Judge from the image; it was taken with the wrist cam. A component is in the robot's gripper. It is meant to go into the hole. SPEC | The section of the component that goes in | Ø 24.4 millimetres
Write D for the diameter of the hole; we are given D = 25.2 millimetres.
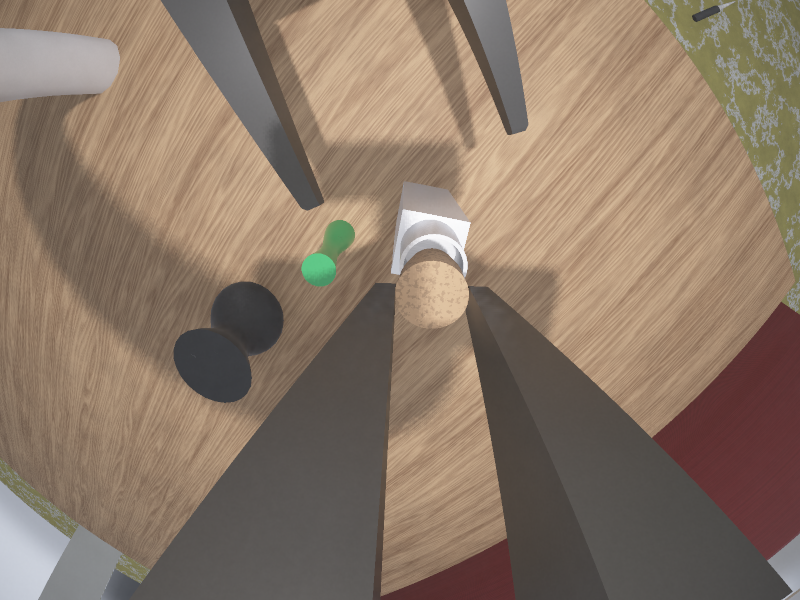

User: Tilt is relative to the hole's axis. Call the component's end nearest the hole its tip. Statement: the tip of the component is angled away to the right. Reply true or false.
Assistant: true
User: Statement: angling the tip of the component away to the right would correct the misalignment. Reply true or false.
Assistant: false
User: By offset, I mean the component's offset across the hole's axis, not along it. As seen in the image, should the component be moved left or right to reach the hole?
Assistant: Right
